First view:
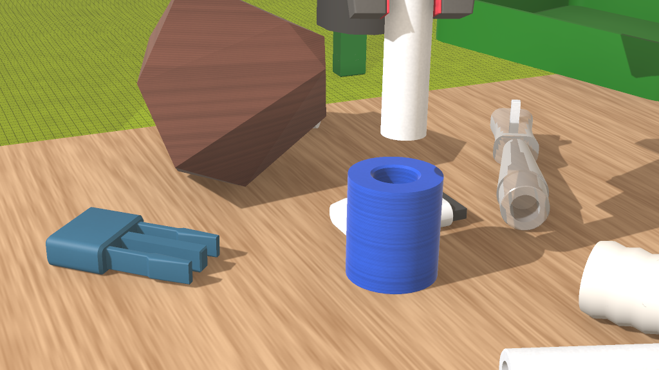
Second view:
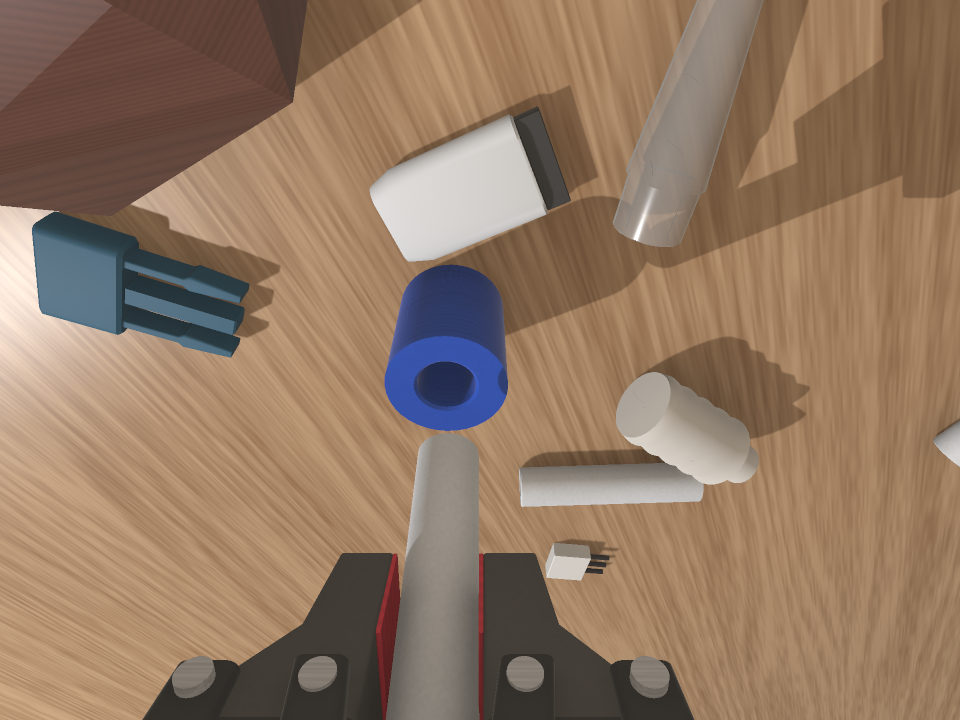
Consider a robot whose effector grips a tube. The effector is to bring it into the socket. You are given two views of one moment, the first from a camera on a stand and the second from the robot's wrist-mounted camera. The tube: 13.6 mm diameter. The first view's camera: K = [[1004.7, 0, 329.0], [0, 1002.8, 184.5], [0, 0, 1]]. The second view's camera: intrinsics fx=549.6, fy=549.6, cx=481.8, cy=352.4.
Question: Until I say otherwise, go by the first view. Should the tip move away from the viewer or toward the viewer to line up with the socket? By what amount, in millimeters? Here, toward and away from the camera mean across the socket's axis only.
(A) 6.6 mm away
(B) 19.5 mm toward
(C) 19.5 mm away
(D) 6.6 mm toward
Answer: A

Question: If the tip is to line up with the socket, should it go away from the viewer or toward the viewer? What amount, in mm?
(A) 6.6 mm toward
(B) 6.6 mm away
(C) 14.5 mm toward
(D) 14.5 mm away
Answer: B

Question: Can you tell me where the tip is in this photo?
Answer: (403, 133)

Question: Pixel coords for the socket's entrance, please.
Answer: (395, 173)

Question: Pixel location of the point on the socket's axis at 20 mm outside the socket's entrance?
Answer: (398, 112)

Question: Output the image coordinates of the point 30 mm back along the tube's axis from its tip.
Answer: (408, 34)

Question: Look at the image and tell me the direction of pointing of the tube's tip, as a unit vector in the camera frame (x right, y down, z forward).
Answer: [-0.02, 0.93, 0.37]

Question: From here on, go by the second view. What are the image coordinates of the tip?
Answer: (448, 455)

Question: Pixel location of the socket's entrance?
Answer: (446, 386)

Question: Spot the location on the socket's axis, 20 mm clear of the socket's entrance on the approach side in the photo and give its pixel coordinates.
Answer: (441, 447)

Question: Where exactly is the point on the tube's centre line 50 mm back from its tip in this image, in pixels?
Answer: (434, 697)

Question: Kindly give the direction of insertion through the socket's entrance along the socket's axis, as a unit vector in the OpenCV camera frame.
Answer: [0.00, -0.60, 0.80]

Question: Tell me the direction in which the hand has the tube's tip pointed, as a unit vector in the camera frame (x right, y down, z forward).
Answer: [-0.01, -0.58, 0.82]

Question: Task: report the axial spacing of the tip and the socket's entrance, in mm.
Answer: 15.9 mm

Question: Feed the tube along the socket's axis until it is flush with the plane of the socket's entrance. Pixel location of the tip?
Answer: (451, 407)

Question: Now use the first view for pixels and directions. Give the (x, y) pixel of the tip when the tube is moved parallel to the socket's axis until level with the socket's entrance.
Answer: (401, 182)
